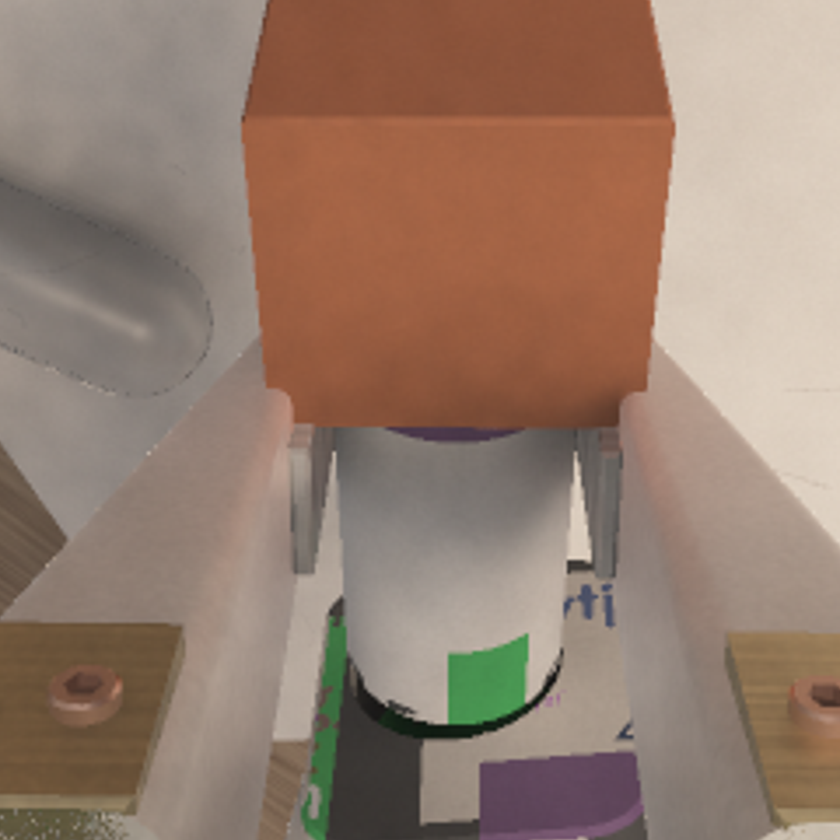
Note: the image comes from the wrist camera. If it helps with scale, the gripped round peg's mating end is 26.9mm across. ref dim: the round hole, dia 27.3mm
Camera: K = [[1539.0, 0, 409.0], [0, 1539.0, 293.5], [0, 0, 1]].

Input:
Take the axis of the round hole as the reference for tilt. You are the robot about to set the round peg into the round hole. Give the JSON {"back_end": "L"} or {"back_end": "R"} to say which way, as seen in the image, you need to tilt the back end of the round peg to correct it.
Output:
{"back_end": "L"}

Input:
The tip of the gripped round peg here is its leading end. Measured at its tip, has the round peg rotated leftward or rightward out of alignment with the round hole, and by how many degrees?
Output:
Leftward, 6.9°

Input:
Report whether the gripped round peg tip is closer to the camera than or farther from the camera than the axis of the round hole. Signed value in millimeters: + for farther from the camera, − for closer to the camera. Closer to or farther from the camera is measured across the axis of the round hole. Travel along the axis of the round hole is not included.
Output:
0.0

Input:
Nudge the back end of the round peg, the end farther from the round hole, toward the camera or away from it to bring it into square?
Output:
Away from it

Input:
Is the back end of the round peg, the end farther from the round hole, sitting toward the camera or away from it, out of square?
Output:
Toward the camera
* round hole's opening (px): [455, 660]
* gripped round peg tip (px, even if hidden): [453, 645]
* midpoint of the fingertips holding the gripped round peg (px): [455, 349]
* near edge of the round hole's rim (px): [469, 738]
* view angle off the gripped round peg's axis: 38.8 degrees
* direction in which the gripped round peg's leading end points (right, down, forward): [0.01, 0.78, 0.62]
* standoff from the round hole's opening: 2.6 mm
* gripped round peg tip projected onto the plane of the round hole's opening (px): [456, 660]
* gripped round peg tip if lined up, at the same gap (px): [452, 645]
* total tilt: 12.2 degrees
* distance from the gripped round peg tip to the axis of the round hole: 0.1 mm
